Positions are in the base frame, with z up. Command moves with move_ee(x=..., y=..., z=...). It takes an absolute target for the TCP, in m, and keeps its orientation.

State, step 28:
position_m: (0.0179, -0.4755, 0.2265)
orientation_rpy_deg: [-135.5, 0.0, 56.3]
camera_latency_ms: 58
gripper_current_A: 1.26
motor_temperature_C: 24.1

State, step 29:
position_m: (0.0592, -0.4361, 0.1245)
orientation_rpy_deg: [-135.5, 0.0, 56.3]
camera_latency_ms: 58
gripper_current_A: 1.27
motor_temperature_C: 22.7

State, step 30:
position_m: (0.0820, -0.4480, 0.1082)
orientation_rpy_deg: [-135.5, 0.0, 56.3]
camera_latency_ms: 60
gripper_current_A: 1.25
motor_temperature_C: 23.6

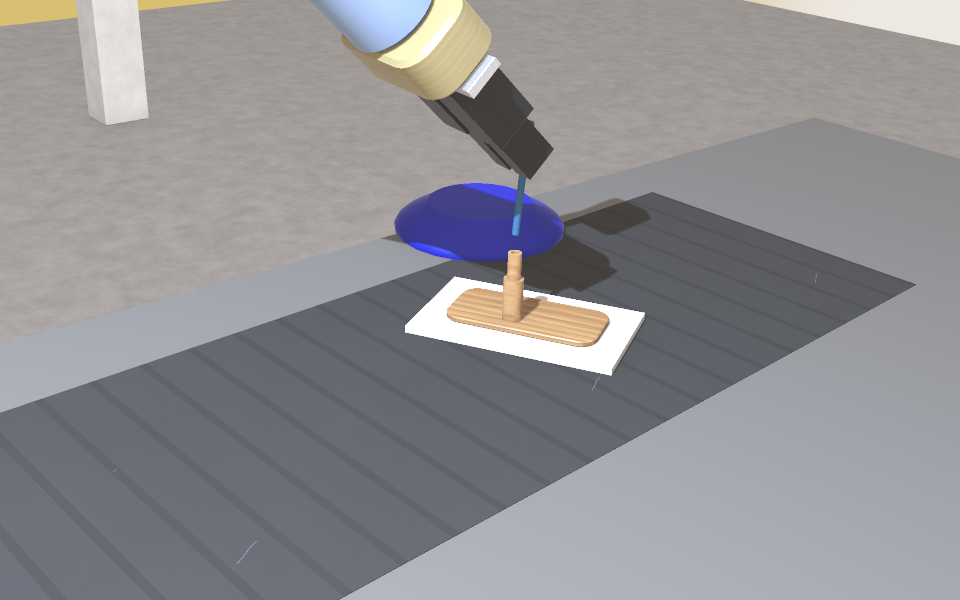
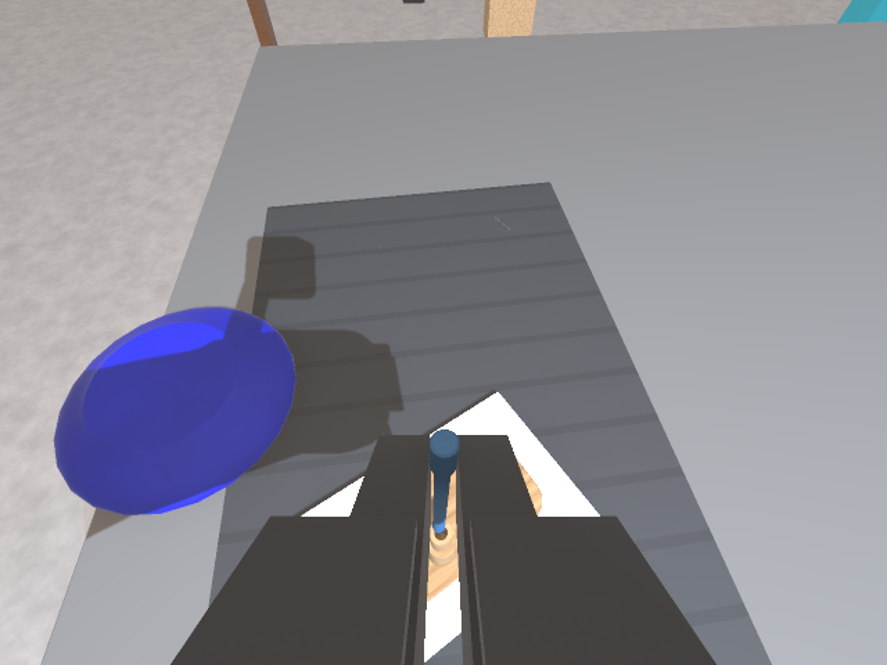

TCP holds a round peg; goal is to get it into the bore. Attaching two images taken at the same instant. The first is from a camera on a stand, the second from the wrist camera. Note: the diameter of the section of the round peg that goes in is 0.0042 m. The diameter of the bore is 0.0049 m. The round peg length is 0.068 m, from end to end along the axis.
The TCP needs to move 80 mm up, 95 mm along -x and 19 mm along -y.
move_ee(x=-0.0130, y=-0.4670, z=0.1882)

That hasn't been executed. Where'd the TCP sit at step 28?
(0.0179, -0.4755, 0.2265)
